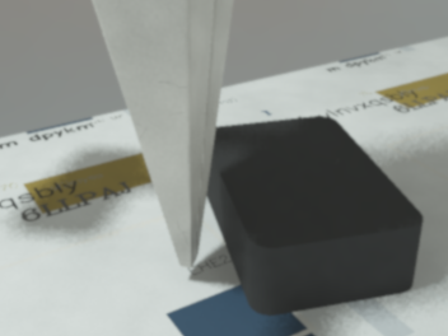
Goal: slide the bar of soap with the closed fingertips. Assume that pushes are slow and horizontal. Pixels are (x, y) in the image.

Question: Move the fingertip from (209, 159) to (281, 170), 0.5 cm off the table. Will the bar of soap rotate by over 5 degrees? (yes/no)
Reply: yes
